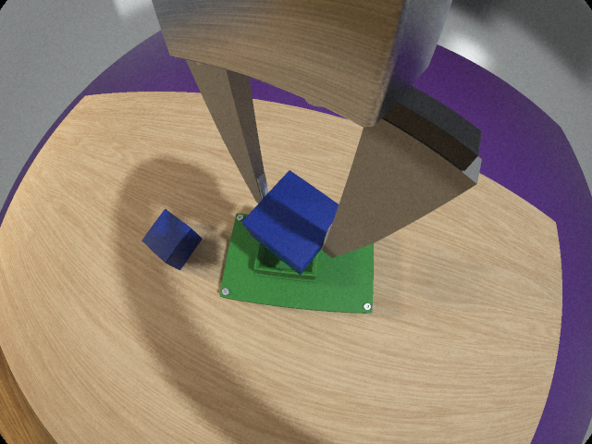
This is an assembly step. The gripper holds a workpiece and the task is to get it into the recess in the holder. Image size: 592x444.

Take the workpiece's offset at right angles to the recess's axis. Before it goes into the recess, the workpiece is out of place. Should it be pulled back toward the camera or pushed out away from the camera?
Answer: Pushed out
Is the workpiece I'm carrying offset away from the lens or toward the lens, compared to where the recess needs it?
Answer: It's offset toward the lens.
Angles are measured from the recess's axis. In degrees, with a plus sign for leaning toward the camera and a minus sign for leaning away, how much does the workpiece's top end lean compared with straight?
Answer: +6°
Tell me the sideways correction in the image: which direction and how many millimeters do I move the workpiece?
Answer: Left, 6 mm
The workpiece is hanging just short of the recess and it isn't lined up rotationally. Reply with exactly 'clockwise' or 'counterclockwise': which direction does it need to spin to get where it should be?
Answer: counterclockwise
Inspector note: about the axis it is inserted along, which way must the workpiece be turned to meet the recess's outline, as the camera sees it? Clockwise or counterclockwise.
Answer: counterclockwise
